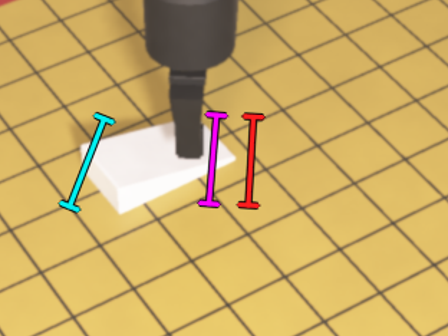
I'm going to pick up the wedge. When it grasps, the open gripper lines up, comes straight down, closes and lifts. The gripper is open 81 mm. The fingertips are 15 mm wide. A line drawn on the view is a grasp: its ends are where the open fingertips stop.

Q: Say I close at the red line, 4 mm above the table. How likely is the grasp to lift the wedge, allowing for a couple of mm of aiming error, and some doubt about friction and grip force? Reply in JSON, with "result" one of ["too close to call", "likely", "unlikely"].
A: {"result": "unlikely"}
